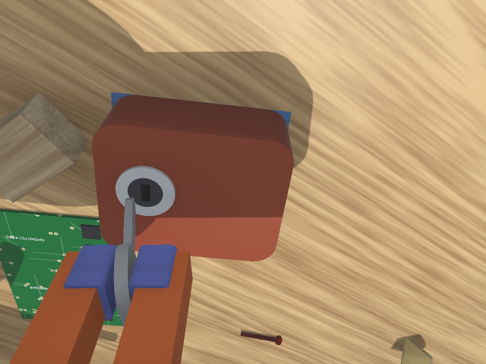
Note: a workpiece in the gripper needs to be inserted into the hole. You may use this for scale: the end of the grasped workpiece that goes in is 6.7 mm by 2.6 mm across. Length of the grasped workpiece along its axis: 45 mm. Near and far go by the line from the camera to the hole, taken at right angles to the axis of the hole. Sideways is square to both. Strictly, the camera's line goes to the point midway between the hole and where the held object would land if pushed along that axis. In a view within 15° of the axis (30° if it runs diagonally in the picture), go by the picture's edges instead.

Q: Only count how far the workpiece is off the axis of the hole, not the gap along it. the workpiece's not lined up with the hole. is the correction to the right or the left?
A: to the right

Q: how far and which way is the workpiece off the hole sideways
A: 4 mm left

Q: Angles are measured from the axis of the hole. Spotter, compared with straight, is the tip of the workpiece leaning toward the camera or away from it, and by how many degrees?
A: Toward the camera, 5.2°

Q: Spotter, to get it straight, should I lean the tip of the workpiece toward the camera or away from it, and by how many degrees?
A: Away from the camera, 5.2°

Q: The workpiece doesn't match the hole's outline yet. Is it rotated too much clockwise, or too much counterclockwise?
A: It's rotated too much counterclockwise.

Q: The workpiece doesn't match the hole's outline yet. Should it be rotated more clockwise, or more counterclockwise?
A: It should be rotated more clockwise.

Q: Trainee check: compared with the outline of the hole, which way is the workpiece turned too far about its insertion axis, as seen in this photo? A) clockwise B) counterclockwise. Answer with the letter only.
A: B

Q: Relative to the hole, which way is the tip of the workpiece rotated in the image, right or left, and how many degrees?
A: Left, 13.7 degrees

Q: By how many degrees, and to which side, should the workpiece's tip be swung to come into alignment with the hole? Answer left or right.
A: 13.7 degrees, right
